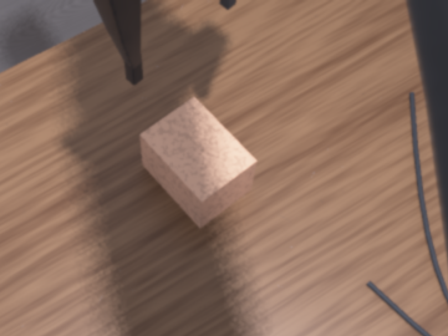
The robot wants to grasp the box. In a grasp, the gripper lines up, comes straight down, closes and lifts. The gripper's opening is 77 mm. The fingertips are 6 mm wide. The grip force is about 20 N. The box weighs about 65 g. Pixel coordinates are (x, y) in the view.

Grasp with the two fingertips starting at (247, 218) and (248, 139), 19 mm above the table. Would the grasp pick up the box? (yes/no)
no
